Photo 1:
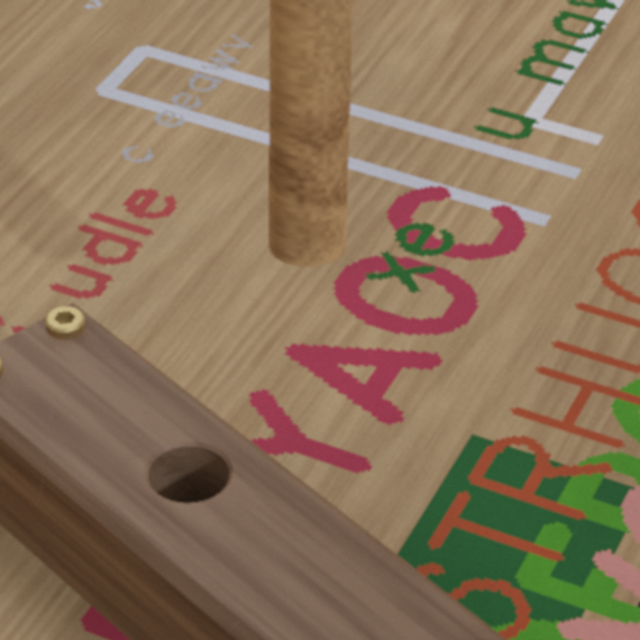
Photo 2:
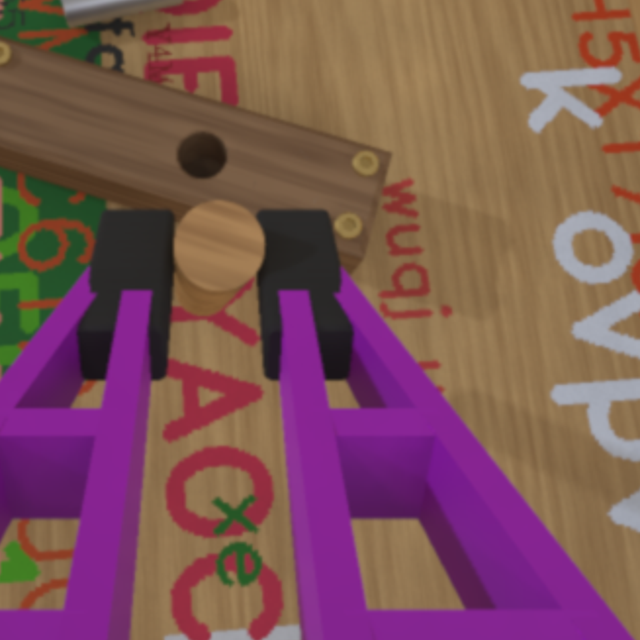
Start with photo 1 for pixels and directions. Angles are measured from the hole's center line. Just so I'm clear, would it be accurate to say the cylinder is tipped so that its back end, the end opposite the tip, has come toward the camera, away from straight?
No
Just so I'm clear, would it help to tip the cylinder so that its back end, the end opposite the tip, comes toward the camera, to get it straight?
Yes
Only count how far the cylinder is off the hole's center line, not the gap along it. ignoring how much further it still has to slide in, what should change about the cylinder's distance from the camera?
make it closer
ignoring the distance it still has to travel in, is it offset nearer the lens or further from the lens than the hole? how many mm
further from the lens, 28.9 mm
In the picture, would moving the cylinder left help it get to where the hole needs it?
Yes
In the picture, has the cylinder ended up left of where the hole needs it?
No
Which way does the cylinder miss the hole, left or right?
right
